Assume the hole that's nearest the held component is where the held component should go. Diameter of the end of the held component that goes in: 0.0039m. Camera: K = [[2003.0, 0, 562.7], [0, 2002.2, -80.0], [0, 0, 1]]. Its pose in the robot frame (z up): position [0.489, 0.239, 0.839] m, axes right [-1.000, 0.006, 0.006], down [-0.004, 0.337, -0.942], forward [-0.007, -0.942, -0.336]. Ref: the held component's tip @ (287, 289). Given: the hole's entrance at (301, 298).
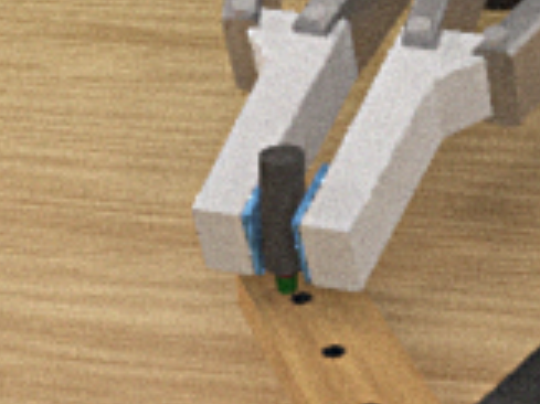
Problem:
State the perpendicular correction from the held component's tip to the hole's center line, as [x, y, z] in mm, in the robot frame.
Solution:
[-2.3, -0.9, 0.0]
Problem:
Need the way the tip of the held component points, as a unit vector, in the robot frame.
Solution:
[0.00, 0.00, -1.00]
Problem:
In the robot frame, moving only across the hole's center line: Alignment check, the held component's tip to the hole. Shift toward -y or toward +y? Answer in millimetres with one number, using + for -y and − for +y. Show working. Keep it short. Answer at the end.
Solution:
Move to the right ≈ 2.4 mm, along [-0.99, -0.14, 0.00]
Move further from the camera ≈ 0.5 mm, along [0.14, -0.99, 0.00]
y: 2.4 × -0.14 + 0.5 × -0.99 = -0.8 mm
=> 0.8
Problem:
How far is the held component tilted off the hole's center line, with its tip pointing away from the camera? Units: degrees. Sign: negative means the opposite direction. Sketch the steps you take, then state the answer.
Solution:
Tip at (287, 289)
20 mm back along its center line: (282, 187)
If it were straight, that would be at (282, 187)
The difference has a component of 0.0 px further from the camera
At about 2.64 px/mm, that's 0.0 / 2.64 = 0.0 mm
Its top leans asin(0.0 / 20) = 0° that way
=> 0
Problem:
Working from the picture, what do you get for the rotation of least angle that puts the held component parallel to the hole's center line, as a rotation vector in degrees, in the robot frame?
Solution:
[0, 0, 0]
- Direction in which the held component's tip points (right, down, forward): [-0.01, 0.94, 0.34]
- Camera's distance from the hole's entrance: 36.6 cm
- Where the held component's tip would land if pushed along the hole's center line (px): (287, 300)
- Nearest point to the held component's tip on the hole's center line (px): (300, 286)
